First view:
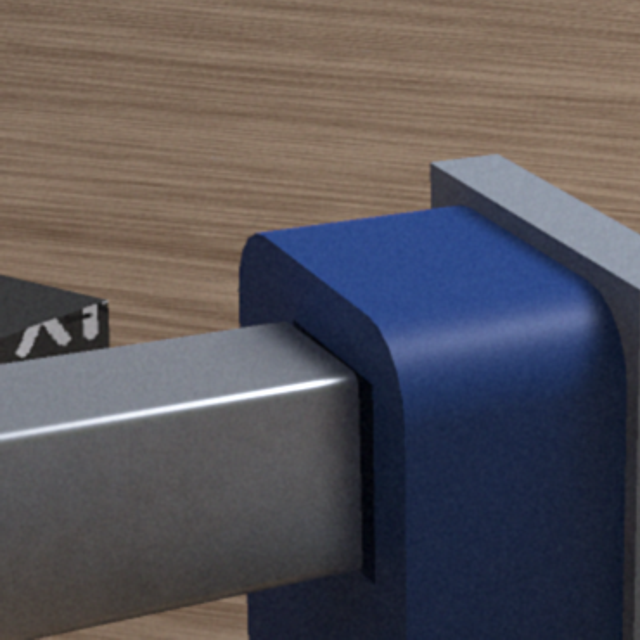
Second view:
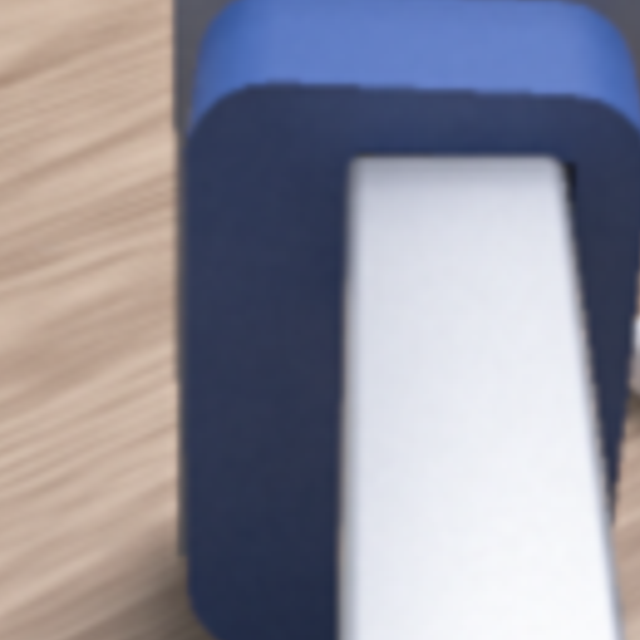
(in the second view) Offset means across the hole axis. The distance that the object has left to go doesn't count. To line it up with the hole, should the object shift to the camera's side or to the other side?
the other side
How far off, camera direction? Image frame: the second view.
0.7 mm too close to the camera.
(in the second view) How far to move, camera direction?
0.7 mm away from the camera.
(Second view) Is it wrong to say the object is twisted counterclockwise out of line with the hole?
No
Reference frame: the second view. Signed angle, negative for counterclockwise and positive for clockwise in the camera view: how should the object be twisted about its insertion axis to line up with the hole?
2°
